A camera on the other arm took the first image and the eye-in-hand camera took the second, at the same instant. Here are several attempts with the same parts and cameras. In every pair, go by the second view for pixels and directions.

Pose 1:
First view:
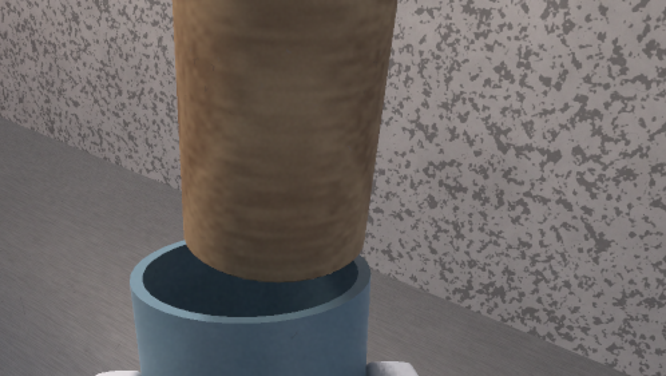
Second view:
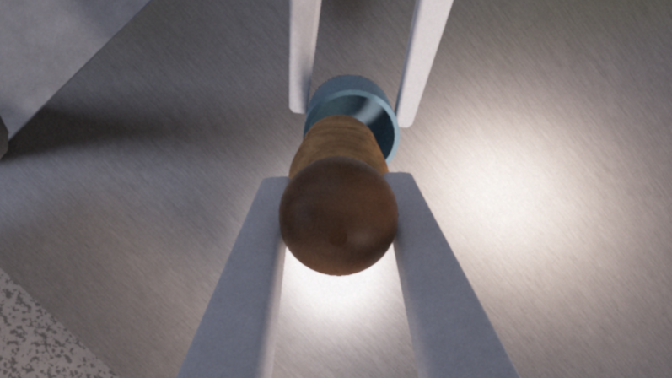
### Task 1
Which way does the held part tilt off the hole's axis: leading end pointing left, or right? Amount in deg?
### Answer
0°
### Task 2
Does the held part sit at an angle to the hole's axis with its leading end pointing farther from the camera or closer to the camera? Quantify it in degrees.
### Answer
farther, 11°
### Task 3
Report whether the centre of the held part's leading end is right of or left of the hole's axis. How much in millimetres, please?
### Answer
left, 4.1 mm

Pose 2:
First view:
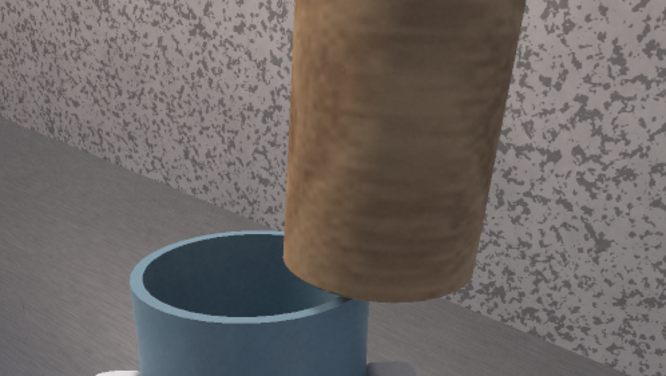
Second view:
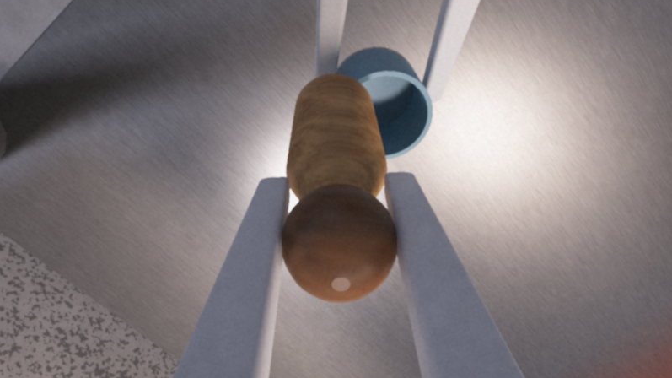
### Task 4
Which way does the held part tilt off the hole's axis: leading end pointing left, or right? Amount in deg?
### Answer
right, 2°
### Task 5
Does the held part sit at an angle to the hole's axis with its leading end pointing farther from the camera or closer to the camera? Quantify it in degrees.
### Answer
farther, 2°
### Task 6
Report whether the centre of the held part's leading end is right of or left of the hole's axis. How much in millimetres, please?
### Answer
left, 14.1 mm

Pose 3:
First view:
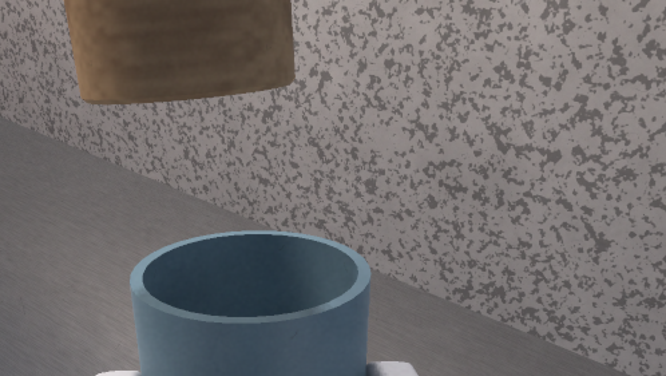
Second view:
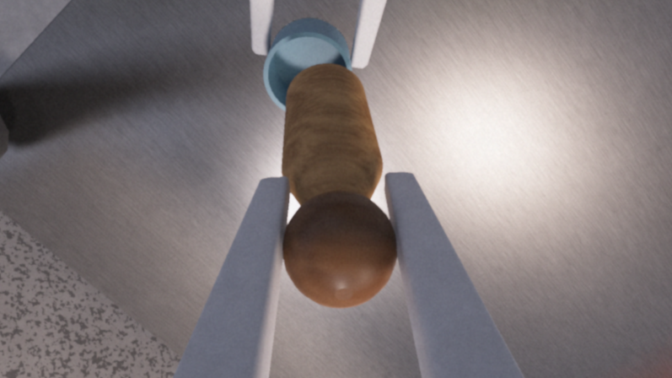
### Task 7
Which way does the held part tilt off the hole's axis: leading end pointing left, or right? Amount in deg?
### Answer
left, 3°
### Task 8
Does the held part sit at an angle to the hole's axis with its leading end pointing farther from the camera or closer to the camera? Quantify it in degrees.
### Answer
closer, 5°
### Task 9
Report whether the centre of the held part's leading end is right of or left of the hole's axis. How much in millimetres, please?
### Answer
right, 6.1 mm
